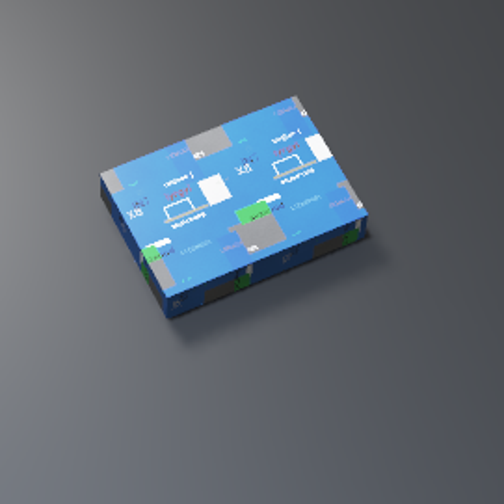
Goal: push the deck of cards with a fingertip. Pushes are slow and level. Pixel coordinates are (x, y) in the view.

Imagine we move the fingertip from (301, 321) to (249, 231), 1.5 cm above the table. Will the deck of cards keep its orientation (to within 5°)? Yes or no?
Yes
